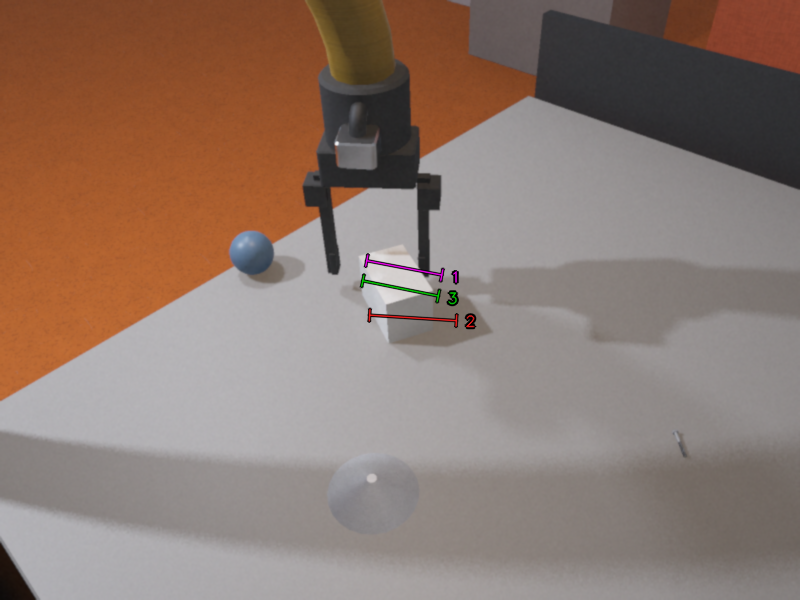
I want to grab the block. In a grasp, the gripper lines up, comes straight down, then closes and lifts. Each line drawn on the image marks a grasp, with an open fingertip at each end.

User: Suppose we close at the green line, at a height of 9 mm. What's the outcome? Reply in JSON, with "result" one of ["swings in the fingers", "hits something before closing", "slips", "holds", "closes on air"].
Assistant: {"result": "slips"}
